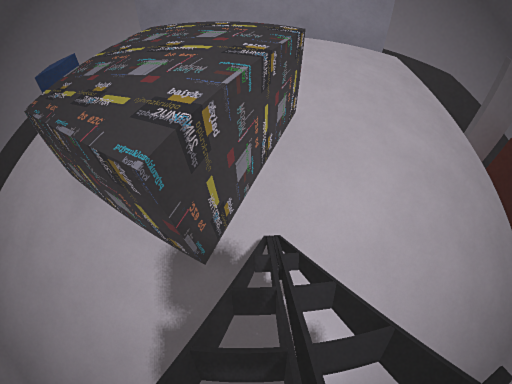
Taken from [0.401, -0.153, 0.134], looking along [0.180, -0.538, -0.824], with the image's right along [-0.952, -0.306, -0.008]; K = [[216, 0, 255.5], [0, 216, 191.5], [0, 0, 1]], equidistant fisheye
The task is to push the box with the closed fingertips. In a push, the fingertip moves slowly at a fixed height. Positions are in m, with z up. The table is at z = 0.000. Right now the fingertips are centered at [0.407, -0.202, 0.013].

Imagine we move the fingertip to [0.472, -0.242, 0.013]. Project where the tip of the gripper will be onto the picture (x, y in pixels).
[203, 166]

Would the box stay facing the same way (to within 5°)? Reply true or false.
true

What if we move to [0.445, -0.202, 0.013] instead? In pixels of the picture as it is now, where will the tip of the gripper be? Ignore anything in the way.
[214, 222]
